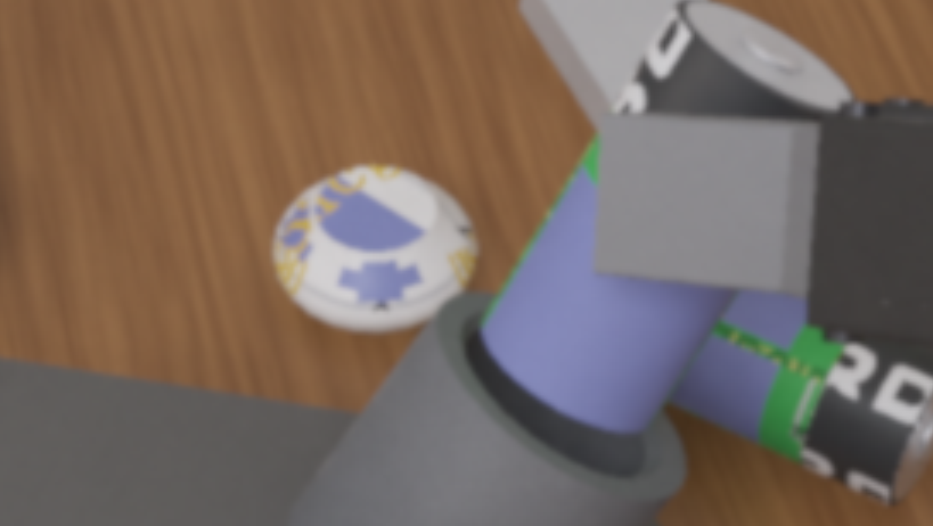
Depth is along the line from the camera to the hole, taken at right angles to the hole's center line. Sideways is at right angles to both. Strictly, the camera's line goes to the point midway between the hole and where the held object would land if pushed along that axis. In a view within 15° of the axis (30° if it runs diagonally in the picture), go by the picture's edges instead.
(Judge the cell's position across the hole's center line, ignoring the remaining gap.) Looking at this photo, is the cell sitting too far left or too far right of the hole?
It's sitting too far left.
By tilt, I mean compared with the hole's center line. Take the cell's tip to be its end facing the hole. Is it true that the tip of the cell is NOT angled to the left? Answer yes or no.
yes
